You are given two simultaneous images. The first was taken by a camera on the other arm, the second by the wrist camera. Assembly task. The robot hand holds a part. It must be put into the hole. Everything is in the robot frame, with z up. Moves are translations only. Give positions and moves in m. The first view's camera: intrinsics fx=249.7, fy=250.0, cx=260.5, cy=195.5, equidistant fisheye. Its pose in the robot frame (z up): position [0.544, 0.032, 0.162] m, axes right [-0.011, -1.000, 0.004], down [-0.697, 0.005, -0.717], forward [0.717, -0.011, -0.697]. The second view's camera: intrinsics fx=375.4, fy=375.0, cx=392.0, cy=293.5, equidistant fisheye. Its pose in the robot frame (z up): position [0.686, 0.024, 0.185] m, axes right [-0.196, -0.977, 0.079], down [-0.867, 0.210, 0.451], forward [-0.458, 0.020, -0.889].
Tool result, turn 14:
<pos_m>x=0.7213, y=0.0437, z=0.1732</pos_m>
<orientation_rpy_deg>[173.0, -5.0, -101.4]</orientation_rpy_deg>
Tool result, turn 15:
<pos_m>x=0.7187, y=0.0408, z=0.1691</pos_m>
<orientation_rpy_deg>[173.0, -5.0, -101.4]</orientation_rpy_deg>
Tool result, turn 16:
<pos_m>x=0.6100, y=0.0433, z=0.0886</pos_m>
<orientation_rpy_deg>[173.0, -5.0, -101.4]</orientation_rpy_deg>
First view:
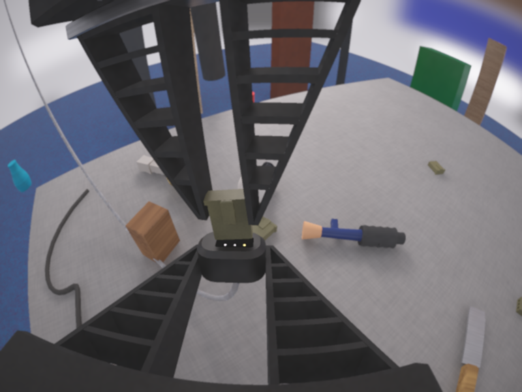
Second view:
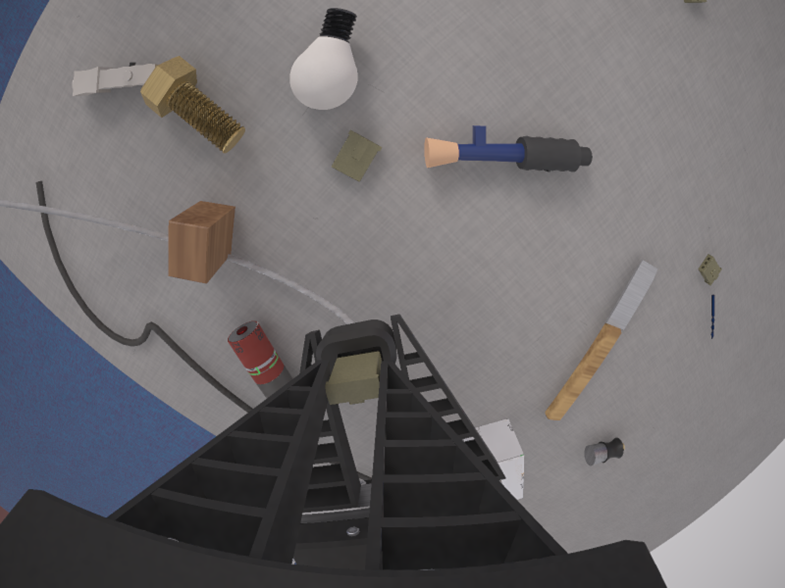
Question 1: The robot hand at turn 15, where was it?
x=0.7187, y=0.0408, z=0.1691
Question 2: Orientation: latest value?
[173.0, -5.0, -101.4]
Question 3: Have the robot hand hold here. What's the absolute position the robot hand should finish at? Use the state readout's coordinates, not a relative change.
x=0.6100, y=0.0433, z=0.0886
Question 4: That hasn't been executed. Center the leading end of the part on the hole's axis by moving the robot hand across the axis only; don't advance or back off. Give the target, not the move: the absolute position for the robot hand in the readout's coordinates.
x=0.6100, y=0.0433, z=0.0886
